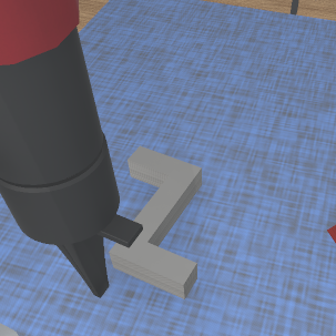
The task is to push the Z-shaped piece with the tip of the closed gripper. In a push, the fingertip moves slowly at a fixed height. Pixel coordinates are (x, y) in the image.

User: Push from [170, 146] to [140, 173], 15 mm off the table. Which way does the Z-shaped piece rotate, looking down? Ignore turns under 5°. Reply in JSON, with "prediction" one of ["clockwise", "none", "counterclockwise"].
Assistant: {"prediction": "counterclockwise"}
